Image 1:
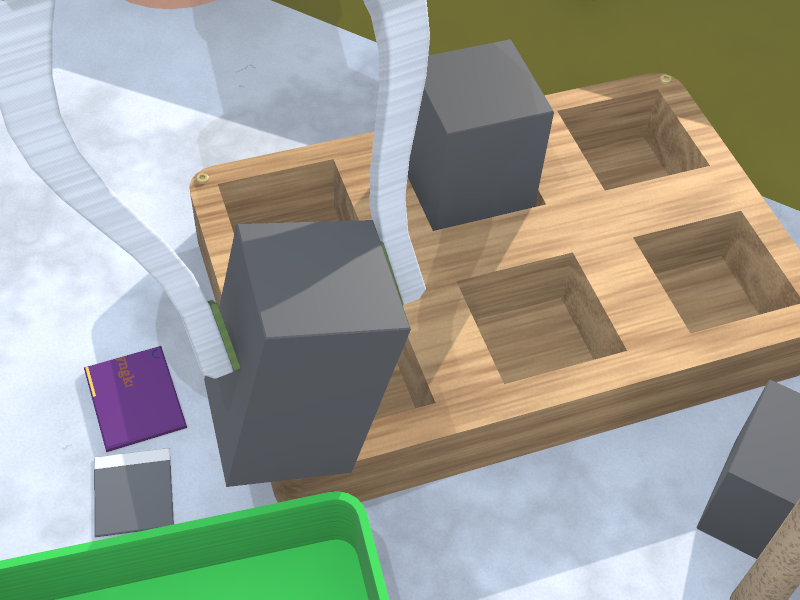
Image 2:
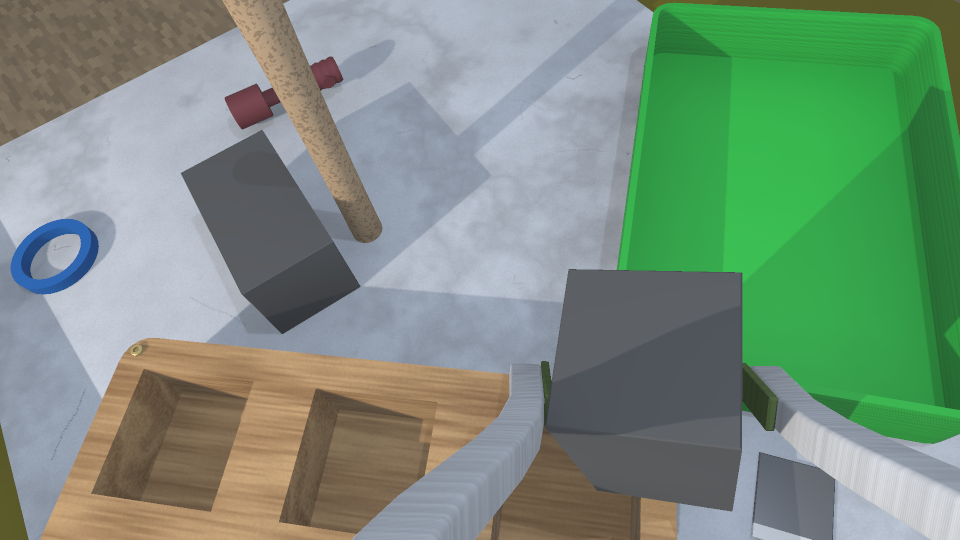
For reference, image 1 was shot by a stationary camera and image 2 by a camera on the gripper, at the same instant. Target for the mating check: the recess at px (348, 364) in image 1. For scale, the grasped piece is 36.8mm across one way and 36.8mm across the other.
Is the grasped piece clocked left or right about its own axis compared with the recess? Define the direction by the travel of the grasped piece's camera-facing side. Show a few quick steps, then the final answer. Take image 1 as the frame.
Across its tip, its midline runs from [214, 432] to [336, 420]
Matched to the recess, that would run from [215, 435] to [335, 417]
So it's rolled about 3° left
Answer: left
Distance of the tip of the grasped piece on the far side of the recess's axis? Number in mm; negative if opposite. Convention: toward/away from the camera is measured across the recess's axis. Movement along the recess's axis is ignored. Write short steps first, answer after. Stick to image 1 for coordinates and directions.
Tip at [276, 426], recess at [348, 364]
Gap along the axis ≈ 4.6 mm
Pushed straight in, it lands at [277, 434]
Its miss has a component of 66.0 px closer to the camera
Scale that way ≈ 2.8 px/mm
Offset = 66.0 / 2.8 = 23.6 mm
Answer: -23.6
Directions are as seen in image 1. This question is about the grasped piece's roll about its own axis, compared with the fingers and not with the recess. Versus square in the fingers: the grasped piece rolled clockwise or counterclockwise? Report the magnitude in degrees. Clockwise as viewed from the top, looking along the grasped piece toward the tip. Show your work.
Across its tip, its midline runs from [214, 432] to [336, 420]
Square in the fingers, that would run from [217, 441] to [332, 411]
So it's rolled about 10° clockwise
Answer: clockwise, 10°
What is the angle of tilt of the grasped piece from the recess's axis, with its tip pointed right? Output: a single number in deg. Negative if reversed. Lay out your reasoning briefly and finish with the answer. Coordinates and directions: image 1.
Tip at [276, 426]
50 mm back along its center line: [308, 320]
If it were straight, that would be at [267, 327]
The difference has a component of 40.9 px right
At about 3.87 px/mm, that's 40.9 / 3.87 = 10.6 mm
Its top leans asin(10.6 / 50) = 12° that way, so its tip points left
Answer: -12
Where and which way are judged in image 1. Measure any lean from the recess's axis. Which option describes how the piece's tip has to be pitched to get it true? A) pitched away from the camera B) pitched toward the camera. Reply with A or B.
A
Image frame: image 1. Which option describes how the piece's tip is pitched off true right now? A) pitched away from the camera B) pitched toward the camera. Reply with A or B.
B
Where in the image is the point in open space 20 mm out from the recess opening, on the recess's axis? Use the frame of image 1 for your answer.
[348, 327]
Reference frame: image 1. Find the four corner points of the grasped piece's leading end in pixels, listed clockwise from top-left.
[203, 380], [322, 370], [351, 473], [226, 487]
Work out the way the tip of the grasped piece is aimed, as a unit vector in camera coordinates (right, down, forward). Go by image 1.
[-0.25, 0.64, 0.73]
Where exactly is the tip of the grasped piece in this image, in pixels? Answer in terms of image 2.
[665, 436]
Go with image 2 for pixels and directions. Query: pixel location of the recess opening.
[568, 487]
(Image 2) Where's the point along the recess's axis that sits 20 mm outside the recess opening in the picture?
[569, 474]
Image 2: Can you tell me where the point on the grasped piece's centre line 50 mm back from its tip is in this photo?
[651, 378]
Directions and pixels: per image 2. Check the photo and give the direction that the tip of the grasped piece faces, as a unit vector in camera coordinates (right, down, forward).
[0.32, 0.49, 0.81]
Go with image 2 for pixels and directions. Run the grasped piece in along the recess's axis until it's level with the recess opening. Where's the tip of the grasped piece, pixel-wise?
[663, 440]
